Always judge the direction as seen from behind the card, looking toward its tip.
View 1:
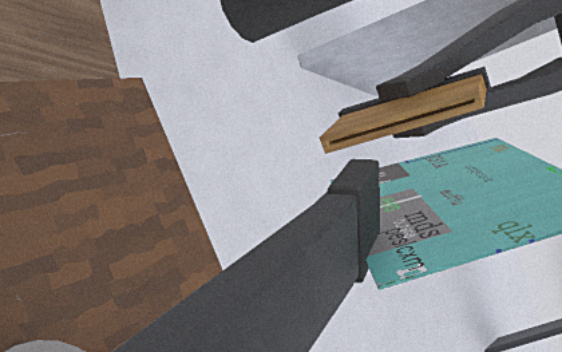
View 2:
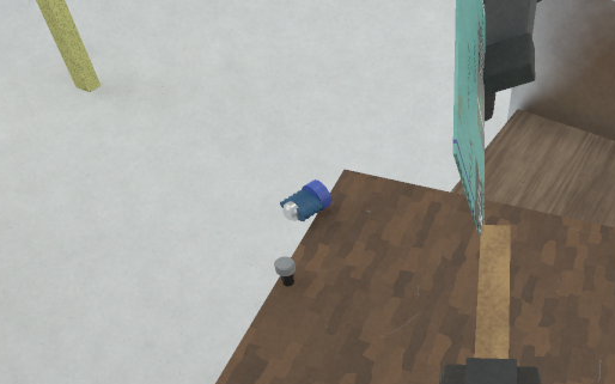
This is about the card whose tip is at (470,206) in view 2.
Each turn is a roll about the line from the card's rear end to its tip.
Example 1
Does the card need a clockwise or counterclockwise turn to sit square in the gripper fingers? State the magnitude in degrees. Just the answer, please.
13° clockwise

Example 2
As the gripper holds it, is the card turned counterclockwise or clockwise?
Counterclockwise
